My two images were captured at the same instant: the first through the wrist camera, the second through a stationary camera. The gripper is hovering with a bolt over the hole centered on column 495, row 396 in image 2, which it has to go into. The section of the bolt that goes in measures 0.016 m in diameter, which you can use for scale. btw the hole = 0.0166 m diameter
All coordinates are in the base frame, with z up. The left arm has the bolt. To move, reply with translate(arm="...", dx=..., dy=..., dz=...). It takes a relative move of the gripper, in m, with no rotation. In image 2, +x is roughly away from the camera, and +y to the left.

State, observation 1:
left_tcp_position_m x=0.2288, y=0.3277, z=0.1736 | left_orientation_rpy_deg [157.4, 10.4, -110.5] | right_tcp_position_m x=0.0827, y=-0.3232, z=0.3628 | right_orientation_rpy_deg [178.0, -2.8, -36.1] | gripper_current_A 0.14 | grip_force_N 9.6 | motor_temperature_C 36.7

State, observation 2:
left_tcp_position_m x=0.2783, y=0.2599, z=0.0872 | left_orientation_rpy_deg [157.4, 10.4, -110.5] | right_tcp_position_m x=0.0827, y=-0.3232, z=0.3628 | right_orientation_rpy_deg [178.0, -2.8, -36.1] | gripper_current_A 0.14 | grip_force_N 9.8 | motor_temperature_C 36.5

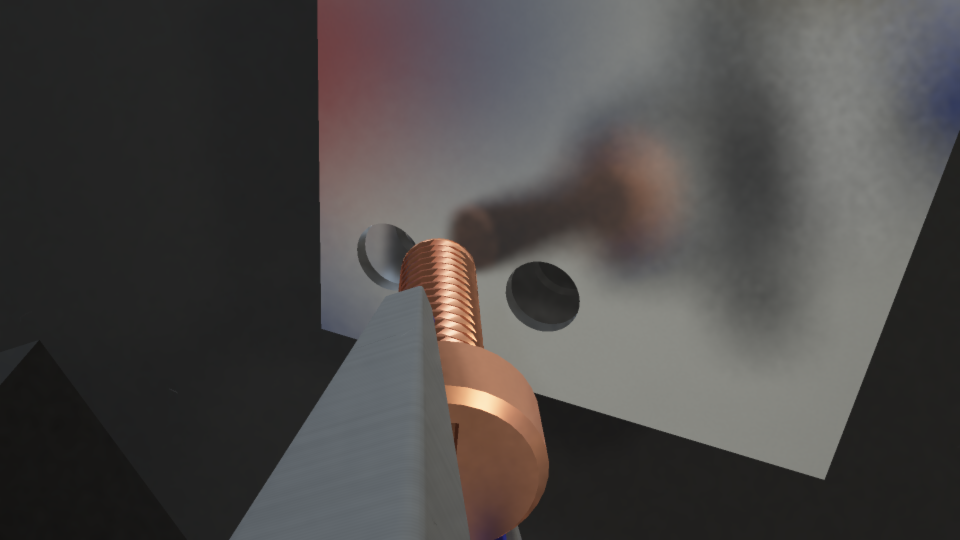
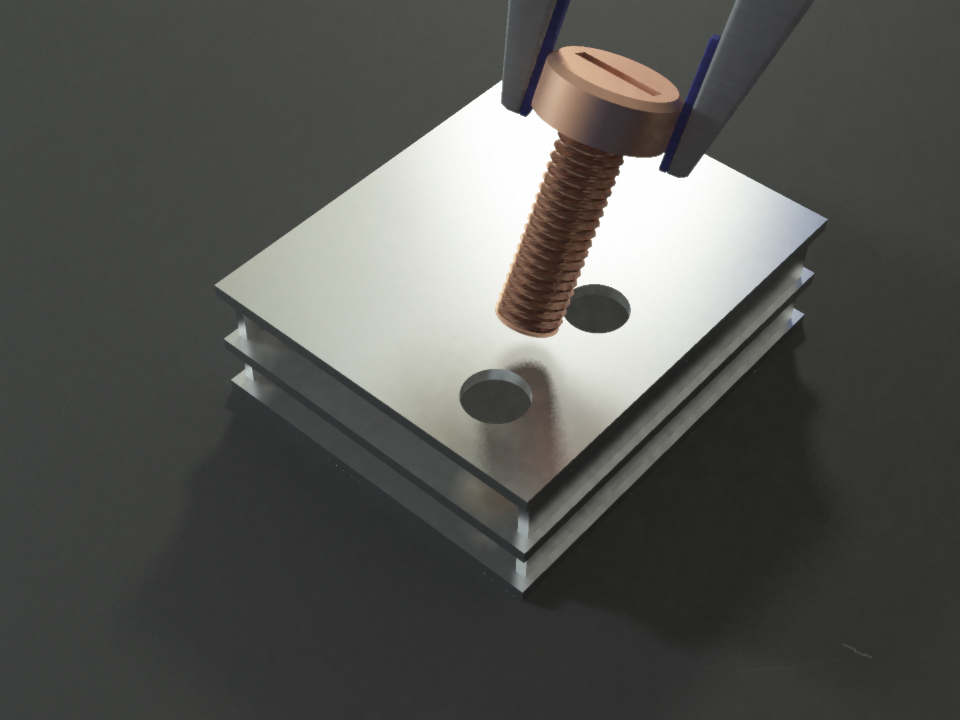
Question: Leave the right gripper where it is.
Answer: translate(arm="right", dx=0.0000, dy=0.0000, dz=0.0000)
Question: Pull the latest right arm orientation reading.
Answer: [178.0, -2.8, -36.1]
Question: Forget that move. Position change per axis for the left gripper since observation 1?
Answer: x=0.0495, y=-0.0678, z=-0.0864
